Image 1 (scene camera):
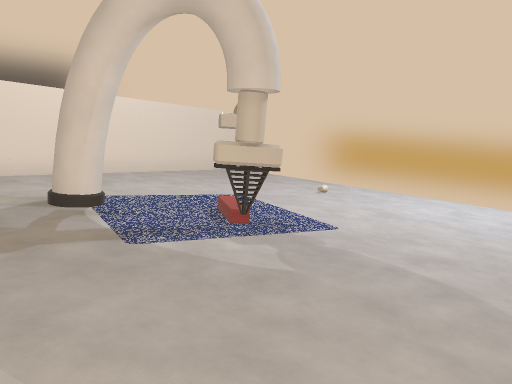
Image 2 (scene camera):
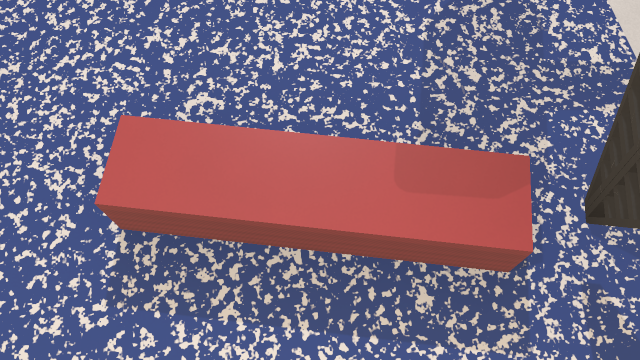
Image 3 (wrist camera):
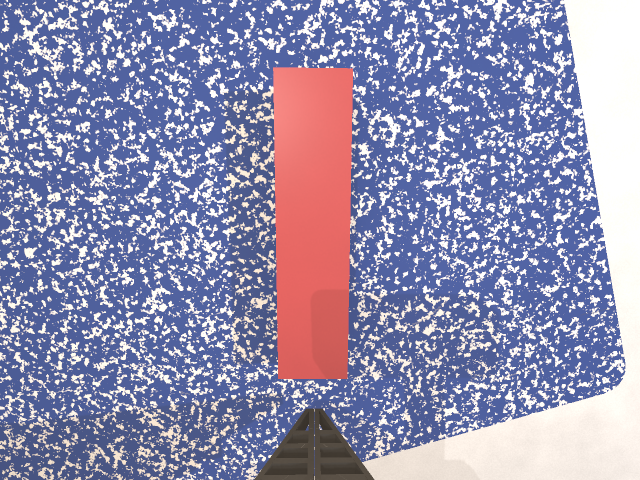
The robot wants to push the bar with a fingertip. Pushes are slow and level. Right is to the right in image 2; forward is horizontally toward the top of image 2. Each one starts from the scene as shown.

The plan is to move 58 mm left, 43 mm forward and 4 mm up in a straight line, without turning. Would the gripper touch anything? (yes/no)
yes

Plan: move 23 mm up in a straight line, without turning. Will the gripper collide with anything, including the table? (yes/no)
no

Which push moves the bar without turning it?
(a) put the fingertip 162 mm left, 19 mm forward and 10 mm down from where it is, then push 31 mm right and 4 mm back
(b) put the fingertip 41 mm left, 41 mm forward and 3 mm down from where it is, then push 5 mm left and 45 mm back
(a)

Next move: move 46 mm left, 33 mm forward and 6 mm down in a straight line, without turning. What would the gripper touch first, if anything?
The bar

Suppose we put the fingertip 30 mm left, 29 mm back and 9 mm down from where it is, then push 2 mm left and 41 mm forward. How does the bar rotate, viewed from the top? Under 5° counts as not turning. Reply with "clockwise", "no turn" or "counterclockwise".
counterclockwise

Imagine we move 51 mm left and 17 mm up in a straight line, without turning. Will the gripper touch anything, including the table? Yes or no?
No

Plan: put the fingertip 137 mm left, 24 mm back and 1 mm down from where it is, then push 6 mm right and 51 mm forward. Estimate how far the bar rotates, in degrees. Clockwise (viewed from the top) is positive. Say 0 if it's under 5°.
23

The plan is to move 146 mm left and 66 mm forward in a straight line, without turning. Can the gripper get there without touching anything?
No

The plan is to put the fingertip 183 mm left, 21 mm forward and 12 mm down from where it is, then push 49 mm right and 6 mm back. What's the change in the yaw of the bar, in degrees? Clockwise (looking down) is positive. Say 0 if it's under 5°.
0

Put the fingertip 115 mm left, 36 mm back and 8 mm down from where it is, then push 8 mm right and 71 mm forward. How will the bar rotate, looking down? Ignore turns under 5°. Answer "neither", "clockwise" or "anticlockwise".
clockwise

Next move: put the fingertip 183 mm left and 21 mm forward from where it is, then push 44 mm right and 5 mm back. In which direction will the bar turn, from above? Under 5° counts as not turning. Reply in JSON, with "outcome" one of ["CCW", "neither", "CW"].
{"outcome": "neither"}

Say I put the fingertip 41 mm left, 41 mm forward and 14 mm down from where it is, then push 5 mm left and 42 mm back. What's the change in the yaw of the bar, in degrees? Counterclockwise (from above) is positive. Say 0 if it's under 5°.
-24

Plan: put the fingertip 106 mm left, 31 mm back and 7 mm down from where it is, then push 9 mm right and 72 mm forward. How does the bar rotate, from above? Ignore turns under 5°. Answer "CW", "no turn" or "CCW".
CW

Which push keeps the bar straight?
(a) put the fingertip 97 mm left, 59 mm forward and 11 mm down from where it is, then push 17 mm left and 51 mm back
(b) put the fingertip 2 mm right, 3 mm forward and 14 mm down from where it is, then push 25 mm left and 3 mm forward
(b)
